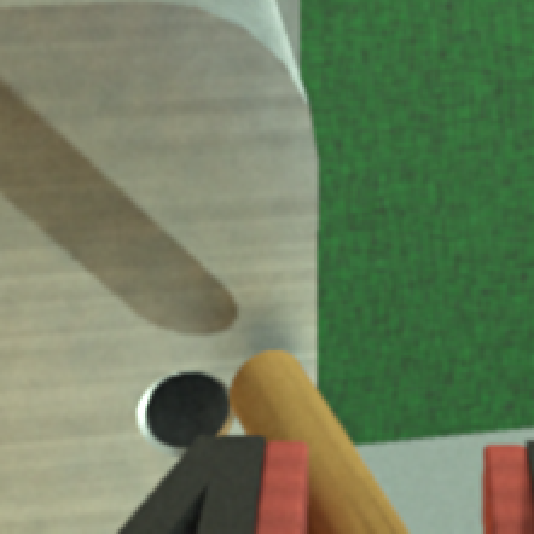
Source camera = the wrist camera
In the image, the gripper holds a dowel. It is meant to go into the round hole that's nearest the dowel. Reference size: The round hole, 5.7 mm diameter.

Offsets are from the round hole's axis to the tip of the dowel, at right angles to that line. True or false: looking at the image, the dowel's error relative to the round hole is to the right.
True
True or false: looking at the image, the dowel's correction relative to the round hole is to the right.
False
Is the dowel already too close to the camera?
Yes
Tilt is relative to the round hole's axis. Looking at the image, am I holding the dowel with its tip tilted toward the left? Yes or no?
Yes
